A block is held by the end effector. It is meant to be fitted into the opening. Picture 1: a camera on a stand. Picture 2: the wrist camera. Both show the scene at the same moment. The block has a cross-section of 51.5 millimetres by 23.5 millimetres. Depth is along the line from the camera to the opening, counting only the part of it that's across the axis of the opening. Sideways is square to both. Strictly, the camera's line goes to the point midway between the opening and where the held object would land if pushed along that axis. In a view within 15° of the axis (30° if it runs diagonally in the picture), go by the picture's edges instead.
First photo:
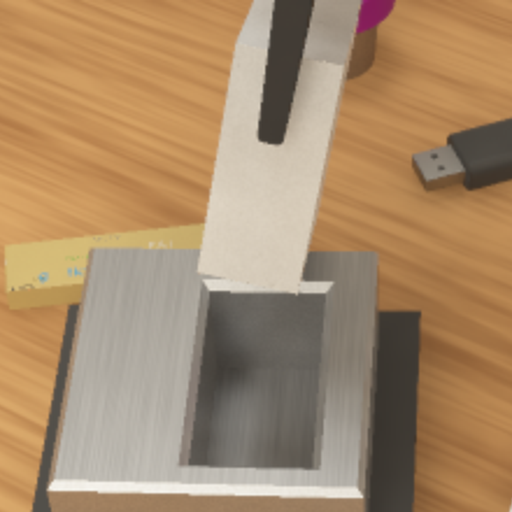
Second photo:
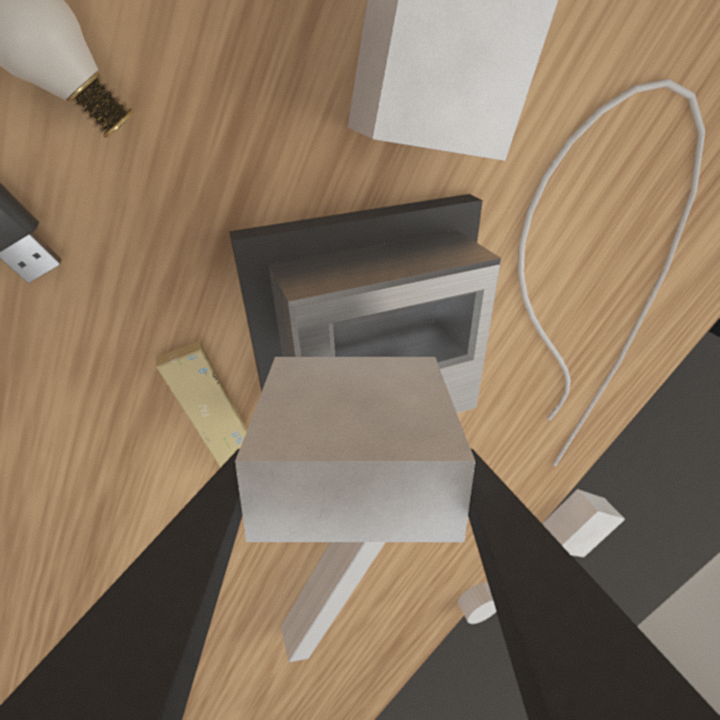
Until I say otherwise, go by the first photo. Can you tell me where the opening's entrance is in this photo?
[258, 370]
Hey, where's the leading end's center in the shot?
[260, 239]
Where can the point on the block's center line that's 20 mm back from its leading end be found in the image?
[275, 160]
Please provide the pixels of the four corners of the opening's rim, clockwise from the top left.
[209, 285], [325, 287], [312, 463], [187, 460]
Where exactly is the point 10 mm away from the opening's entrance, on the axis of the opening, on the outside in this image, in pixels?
[256, 341]
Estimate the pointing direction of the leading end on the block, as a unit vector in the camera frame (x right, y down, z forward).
[-0.17, 0.79, 0.59]
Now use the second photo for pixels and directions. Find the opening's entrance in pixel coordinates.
[408, 343]
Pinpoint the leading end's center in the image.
[355, 389]
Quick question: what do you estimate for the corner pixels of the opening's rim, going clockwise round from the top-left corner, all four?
[334, 327], [479, 294], [470, 357], [339, 392]
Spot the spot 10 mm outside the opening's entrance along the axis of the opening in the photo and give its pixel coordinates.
[421, 358]
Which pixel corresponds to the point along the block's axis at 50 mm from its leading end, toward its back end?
[355, 493]
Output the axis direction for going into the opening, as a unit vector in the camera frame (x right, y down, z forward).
[-0.35, -0.54, 0.77]
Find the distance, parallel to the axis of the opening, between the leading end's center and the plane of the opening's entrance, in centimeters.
1.60 cm
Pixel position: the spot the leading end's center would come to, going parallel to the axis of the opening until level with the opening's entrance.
[339, 362]
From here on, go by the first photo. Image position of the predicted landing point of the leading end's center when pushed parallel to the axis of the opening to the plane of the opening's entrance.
[263, 288]
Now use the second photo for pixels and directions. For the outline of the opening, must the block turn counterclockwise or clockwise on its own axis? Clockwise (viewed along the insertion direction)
Counterclockwise
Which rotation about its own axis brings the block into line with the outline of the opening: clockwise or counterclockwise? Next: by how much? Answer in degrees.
Counterclockwise, 4°
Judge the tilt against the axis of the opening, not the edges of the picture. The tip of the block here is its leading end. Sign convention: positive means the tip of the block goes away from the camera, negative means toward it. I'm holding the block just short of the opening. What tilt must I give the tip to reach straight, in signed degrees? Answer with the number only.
-20
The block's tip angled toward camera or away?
away
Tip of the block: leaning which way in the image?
Right
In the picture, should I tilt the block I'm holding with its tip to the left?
Yes
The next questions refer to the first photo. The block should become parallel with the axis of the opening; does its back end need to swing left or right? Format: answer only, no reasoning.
Left
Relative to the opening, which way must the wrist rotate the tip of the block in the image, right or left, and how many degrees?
Right, 14 degrees
